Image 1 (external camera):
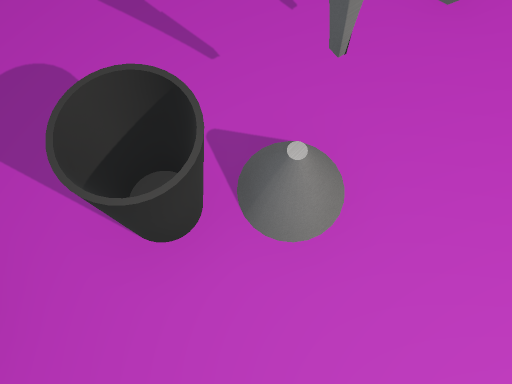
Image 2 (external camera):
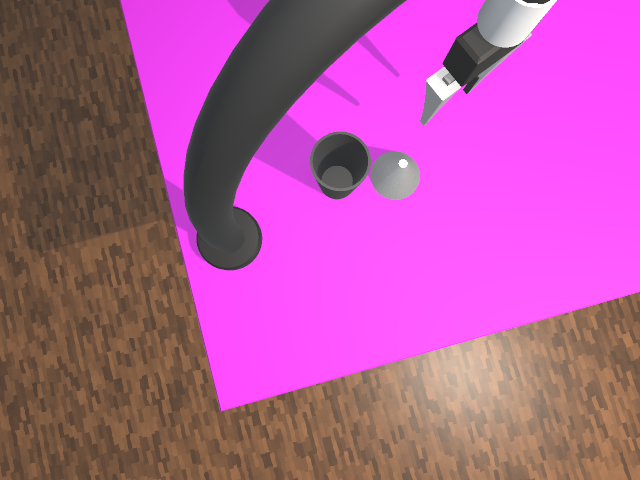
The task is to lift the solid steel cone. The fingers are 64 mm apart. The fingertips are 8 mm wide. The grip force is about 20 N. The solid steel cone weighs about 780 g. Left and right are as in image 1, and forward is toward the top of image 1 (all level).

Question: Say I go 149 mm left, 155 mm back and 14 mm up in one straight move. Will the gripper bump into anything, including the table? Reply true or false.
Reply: true
